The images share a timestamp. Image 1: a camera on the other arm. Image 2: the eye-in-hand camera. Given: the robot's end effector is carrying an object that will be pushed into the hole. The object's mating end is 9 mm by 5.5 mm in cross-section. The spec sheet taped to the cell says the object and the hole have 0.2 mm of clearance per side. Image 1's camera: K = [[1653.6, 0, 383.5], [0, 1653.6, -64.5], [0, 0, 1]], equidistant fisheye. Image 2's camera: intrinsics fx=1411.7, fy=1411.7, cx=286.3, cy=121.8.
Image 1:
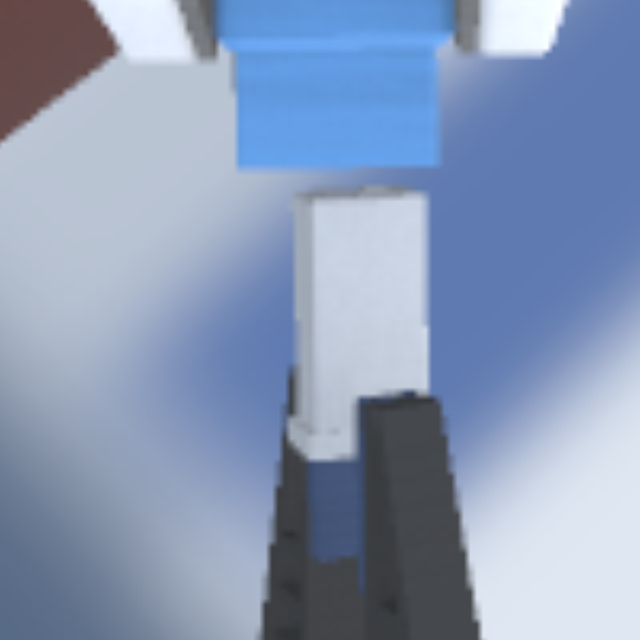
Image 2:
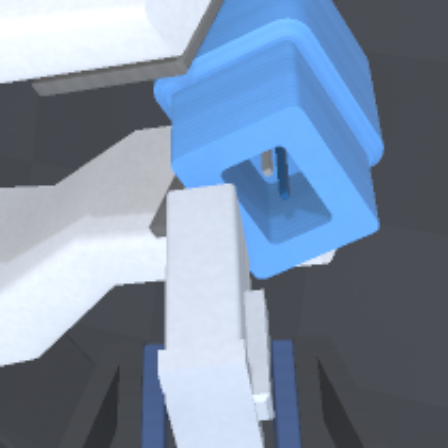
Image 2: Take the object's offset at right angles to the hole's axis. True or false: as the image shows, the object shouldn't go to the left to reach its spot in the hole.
True
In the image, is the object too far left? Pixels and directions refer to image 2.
Yes
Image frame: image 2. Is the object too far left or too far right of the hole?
left
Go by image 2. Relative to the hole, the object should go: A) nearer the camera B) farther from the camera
A
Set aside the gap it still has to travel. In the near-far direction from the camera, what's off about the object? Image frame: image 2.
It's too far from the camera.
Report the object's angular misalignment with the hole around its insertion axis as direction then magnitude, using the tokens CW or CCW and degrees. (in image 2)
CW 21
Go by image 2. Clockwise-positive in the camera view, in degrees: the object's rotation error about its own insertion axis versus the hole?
21°
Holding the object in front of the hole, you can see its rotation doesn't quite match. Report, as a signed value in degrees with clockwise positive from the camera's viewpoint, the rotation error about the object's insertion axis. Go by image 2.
+21 degrees
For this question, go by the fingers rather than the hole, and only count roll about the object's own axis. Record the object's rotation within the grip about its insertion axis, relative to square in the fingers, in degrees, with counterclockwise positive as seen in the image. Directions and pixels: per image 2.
+7°
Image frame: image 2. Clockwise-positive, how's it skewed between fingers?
-7°
